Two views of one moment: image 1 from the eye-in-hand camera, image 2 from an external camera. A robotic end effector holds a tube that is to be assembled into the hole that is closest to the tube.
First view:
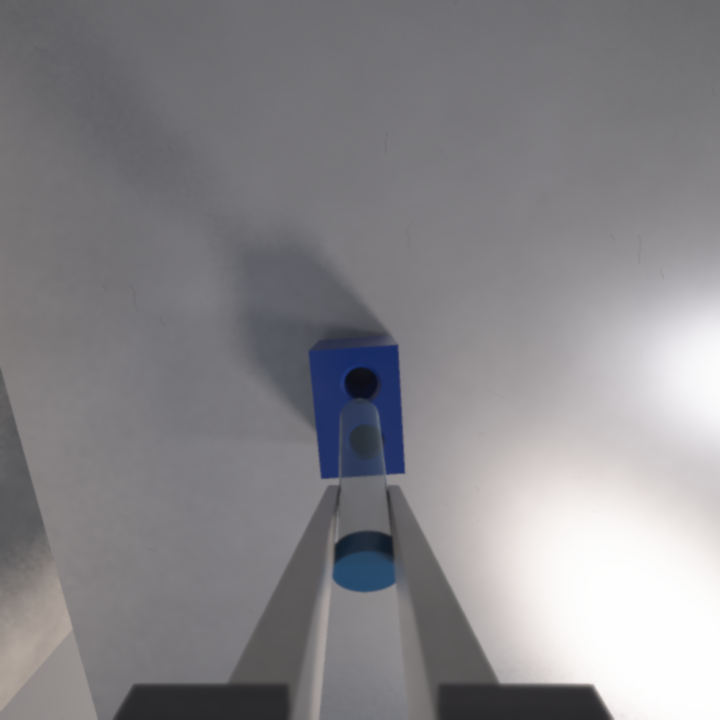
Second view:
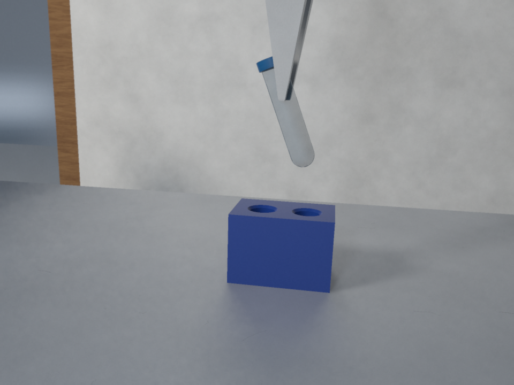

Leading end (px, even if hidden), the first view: x=358, y=406
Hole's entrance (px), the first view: x=360, y=384
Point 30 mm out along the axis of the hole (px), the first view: x=360, y=400
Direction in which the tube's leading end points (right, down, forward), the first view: [-0.04, -0.53, 0.85]
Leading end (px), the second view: x=306, y=166
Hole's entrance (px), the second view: x=307, y=212
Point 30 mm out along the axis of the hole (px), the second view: x=309, y=166
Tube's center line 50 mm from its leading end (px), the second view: x=280, y=90
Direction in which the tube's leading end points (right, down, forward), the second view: [0.33, 0.93, 0.18]
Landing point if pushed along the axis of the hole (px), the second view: x=303, y=211
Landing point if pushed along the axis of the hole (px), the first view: x=359, y=389
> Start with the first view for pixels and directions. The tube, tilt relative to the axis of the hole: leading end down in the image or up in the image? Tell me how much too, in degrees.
Up, 21 deg
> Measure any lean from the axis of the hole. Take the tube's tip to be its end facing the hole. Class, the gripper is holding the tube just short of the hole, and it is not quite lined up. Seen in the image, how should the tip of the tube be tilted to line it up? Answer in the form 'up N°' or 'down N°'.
down 21°
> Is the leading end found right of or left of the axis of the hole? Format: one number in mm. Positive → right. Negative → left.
-0.6
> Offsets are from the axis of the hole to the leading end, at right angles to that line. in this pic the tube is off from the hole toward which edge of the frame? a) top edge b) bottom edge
b
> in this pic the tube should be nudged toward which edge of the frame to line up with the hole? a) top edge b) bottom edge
a
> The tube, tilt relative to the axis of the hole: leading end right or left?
Left
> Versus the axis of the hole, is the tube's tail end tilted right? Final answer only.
Yes
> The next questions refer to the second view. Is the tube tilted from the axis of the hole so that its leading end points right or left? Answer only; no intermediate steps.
Right
